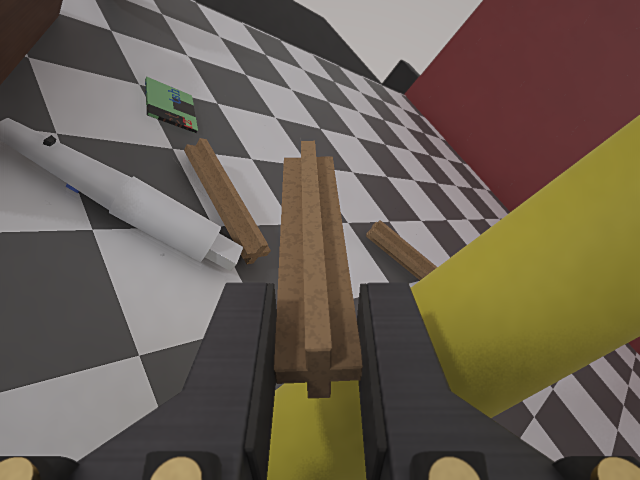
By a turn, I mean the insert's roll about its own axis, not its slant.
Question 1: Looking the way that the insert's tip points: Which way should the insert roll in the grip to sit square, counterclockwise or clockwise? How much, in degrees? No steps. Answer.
Clockwise, 0.3 deg
